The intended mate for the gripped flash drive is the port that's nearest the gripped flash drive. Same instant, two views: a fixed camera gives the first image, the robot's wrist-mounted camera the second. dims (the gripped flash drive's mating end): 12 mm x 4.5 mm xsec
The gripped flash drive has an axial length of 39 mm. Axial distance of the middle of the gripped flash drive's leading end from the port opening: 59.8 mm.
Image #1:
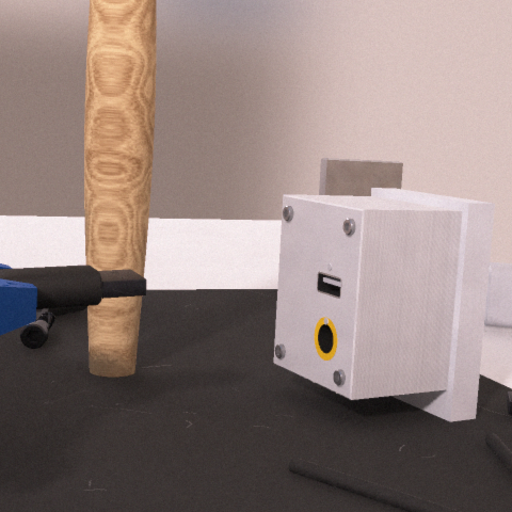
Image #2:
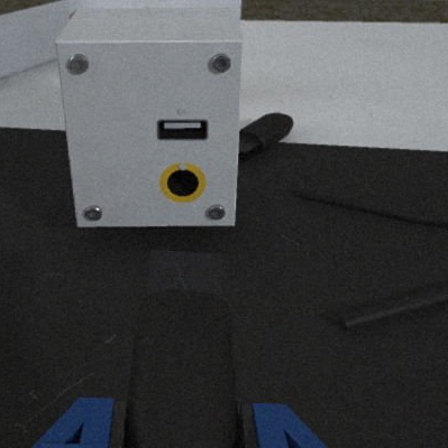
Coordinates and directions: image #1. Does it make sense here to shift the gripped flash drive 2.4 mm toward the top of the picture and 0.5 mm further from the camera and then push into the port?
No. That move goes the wrong way. Twist the gripped flash drive 4° anticlockwise, as seen from its back end. Shift the gripped flash drive 2.4 mm toward the bottom of the picture and 0.5 mm further from the camera. Then slide it straight in.
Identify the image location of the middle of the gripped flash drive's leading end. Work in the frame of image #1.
(138, 282)
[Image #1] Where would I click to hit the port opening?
(329, 284)
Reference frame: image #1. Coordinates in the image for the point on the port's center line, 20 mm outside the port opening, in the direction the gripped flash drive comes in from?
(270, 286)
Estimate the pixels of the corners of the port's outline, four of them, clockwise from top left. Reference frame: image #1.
(318, 272), (341, 279), (340, 297), (317, 290)
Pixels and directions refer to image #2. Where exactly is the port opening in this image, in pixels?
(182, 129)
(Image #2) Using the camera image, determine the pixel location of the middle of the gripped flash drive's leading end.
(185, 261)
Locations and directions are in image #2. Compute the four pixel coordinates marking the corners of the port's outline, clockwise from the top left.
(158, 121), (206, 120), (206, 138), (158, 139)
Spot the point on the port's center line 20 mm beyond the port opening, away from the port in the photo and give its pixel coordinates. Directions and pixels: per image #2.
(183, 165)
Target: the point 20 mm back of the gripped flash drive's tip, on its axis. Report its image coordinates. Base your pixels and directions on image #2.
(183, 352)
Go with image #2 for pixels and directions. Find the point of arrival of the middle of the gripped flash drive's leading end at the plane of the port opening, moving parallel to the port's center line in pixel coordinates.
(182, 121)
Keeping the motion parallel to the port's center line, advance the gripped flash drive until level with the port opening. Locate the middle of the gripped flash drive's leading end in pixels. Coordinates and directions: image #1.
(329, 276)
